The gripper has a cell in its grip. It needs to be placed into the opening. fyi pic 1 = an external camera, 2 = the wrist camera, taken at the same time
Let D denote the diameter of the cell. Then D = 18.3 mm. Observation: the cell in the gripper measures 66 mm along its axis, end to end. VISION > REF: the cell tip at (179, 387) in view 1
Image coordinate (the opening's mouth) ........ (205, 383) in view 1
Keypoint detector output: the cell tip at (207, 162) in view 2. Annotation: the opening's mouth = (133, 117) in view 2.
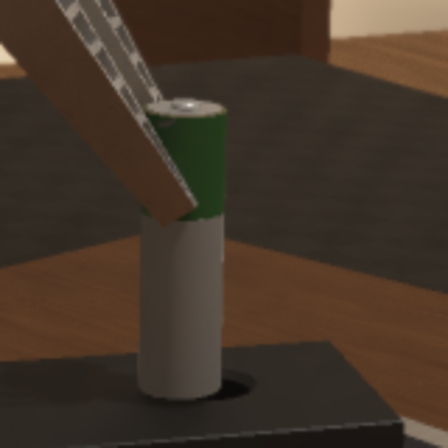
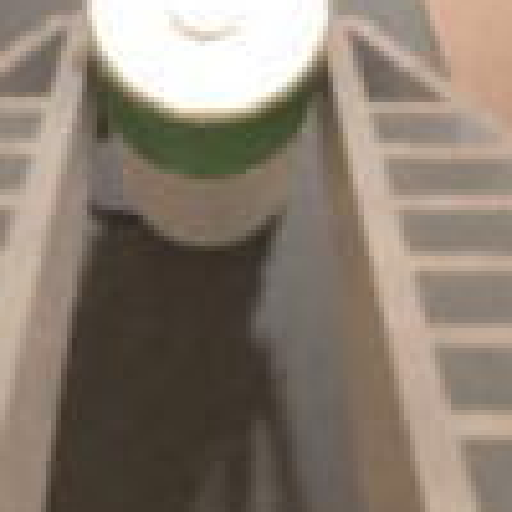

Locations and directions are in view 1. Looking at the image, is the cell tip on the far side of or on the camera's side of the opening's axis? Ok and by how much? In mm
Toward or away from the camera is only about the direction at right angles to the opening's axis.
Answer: Camera's side, 7.7 mm
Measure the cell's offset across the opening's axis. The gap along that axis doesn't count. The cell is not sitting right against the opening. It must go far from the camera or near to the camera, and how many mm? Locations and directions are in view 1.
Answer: Far from the camera, by 7.7 mm.
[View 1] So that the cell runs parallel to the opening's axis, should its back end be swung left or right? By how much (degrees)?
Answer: 0°
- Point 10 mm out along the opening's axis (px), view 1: (206, 342)
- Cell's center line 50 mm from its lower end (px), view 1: (183, 173)
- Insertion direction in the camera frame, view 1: [-0.06, 0.97, 0.22]
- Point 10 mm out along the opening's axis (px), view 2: (129, 97)
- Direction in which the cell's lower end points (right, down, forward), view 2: [-0.01, 0.25, 0.97]
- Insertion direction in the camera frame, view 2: [-0.01, 0.25, 0.97]
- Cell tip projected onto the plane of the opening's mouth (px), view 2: (207, 165)
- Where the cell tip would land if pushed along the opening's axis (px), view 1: (179, 394)
